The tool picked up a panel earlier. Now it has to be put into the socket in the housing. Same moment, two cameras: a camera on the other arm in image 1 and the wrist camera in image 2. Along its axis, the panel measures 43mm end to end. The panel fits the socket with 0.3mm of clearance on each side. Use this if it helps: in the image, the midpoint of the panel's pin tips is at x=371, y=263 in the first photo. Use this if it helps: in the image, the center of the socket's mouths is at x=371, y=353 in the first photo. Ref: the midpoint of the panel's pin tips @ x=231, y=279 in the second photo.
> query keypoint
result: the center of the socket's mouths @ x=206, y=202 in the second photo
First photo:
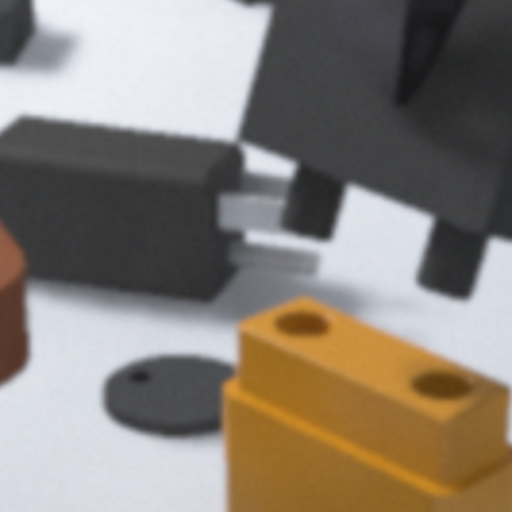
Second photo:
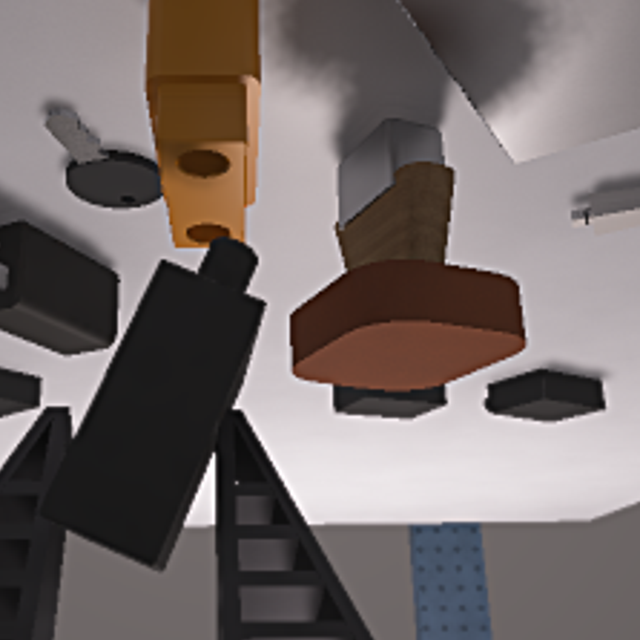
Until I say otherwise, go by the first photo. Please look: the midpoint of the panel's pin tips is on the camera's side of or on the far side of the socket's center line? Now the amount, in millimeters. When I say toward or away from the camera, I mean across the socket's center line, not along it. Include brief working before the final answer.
The first photo: leading end at x=371, y=263, socket at x=371, y=353
The second photo: leading end at x=231, y=279, socket at x=206, y=202
Let g be the gap along the axis, d the offset away from the first photo's camera, and s the offset to the right in the first photo
s ≈ -0.4 mm
In the first photo it looks 10.9 mm out along the axis: 0.89 g + 0.45 d = 10.9
In the second photo it looks 4.1 mm across the axis (right is positive): -0.71 d - 0.7 s = 4.1
Solving: g = 15.0 mm, d = -5.4 mm
Answer: Camera's side, 5.4 mm
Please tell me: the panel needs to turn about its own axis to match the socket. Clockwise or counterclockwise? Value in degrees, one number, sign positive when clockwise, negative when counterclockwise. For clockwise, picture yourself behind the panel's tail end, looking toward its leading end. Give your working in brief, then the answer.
Across its leading end, its midline runs from x=286, y=228 to x=463, y=302
Matched to the socket, that would run from x=280, y=227 to x=468, y=303
So it's rolled about 4° clockwise
Answer: -4
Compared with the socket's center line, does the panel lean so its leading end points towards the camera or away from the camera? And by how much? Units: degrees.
Towards, 17°
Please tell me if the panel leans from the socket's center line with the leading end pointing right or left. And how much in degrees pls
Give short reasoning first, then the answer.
Leading end at x=371, y=263
20 mm back along its center line: x=418, y=104
If it were straight, that would be at x=375, y=105
The difference has a component of 43.6 px right
At about 8.48 px/mm, that's 43.6 / 8.48 = 5.1 mm
Its tail end leans asin(5.1 / 20) = 15° that way, so its leading end points left
Answer: Left, 15°
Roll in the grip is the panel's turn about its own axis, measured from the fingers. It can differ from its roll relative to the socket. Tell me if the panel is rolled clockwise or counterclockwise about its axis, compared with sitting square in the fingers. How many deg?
0°
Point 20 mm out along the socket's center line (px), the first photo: x=375, y=208
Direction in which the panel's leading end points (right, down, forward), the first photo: [-0.30, 0.93, 0.21]
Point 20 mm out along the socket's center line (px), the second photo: x=204, y=318
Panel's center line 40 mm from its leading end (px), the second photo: x=119, y=530
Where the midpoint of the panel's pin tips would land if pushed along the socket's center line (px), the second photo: x=231, y=192
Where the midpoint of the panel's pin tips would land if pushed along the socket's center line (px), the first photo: x=368, y=372
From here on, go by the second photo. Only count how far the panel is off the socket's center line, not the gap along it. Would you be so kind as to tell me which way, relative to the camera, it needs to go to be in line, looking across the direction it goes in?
Away from the camera
